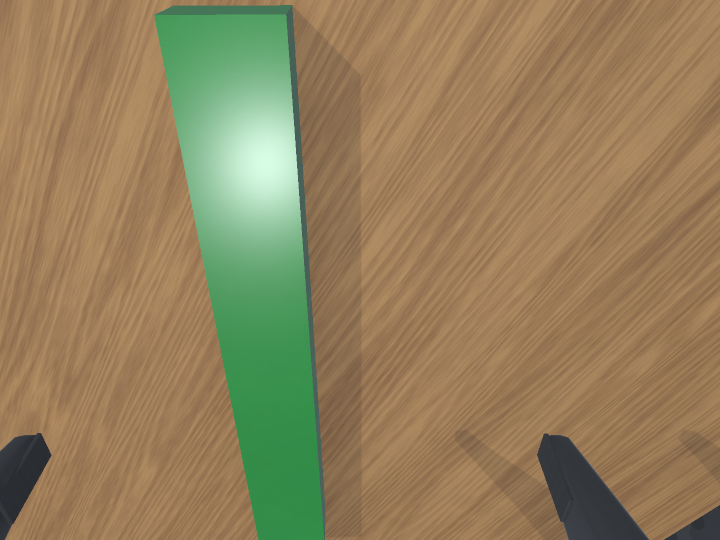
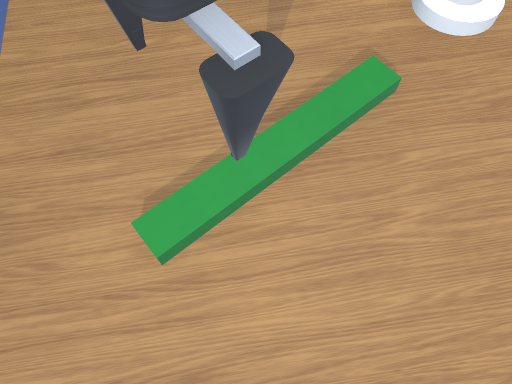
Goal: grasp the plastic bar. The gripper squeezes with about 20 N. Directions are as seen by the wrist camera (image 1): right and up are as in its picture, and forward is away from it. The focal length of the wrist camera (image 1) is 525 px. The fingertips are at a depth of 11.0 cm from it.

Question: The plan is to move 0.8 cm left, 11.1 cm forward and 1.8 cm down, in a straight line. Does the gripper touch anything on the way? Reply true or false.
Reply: false

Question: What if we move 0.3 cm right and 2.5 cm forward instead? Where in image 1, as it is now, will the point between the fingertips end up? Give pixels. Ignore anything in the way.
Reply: (320, 411)

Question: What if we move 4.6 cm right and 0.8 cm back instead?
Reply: (529, 457)
